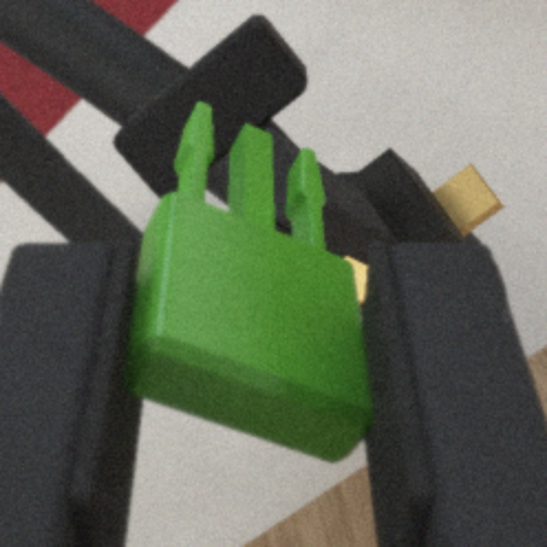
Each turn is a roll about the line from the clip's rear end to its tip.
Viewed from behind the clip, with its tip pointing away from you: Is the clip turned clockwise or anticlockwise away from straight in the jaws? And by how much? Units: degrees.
26° clockwise

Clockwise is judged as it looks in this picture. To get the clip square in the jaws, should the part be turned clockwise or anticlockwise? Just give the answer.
Anticlockwise

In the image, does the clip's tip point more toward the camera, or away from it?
Away

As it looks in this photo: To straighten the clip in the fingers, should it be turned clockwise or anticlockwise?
Anticlockwise
